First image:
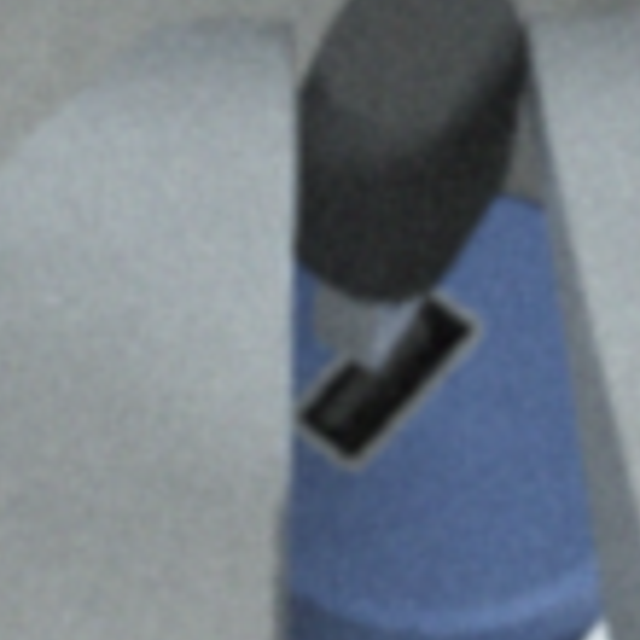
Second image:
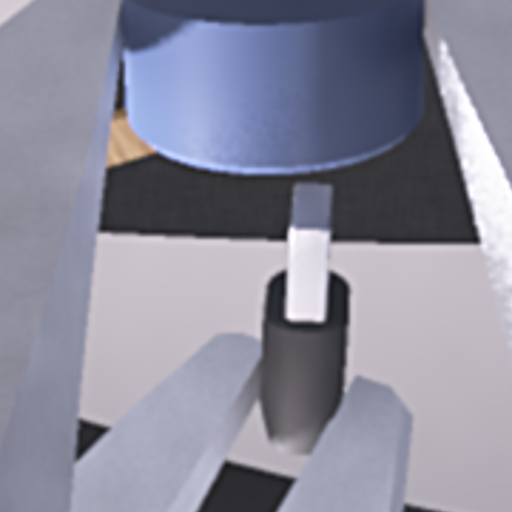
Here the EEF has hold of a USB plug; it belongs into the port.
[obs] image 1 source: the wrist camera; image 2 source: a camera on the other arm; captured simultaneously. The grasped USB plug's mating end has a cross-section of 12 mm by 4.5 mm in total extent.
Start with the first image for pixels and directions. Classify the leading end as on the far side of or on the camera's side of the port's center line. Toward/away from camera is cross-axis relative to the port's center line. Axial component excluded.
far side
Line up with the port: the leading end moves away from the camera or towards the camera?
towards
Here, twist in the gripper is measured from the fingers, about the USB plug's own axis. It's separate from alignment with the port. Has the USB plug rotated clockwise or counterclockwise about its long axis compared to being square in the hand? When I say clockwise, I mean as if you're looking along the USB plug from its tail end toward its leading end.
clockwise
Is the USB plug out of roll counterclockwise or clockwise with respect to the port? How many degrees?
9.9° counterclockwise
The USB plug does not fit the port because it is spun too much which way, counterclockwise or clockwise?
counterclockwise
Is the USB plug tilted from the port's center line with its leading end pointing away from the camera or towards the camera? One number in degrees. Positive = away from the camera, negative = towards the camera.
1.9
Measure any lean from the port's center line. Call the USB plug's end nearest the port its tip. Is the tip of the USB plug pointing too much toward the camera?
No
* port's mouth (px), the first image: (386, 373)
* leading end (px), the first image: (393, 279)
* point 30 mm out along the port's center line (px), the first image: (377, 155)
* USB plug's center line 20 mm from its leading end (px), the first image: (405, 132)
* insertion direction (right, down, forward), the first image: [0.03, 0.62, 0.78]
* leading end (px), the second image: (312, 205)
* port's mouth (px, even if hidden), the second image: (309, 118)
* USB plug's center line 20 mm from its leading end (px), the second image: (304, 352)
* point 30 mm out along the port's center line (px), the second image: (312, 349)
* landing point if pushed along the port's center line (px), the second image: (311, 113)
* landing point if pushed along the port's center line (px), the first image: (395, 354)
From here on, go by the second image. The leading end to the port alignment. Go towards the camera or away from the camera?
towards
